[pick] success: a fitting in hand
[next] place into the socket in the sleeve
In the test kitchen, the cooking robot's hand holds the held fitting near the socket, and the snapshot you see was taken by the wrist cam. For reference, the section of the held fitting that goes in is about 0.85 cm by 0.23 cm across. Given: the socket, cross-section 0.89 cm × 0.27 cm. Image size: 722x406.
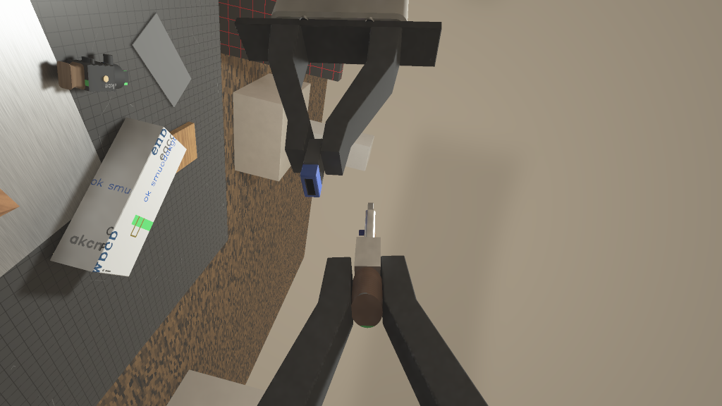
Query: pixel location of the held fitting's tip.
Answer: (370, 209)

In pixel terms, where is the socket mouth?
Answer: (310, 187)

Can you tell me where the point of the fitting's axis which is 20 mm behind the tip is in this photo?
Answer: (369, 247)

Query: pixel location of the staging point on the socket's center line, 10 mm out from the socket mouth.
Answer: (306, 206)

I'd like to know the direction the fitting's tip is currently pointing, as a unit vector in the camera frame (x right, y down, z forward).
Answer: [0.05, -0.68, 0.73]

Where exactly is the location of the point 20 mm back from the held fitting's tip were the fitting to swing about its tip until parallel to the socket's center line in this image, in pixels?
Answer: (369, 250)

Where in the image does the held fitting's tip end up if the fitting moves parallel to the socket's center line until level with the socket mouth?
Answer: (370, 206)

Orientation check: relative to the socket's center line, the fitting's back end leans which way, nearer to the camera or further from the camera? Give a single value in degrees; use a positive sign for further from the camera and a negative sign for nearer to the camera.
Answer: -6

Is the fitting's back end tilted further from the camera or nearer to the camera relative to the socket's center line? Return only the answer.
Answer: Nearer

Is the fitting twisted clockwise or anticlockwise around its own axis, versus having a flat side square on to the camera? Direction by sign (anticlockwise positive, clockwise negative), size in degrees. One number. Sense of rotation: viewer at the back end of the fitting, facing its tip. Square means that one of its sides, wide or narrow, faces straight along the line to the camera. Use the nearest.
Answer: 2

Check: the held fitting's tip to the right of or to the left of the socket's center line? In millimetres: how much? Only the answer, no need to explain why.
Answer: 25.6 mm right

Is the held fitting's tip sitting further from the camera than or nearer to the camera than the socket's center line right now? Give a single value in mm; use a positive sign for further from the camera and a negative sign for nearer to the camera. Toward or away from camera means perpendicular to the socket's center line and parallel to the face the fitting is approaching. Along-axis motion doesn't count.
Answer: 7.0

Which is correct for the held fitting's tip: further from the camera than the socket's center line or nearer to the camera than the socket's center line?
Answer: Further
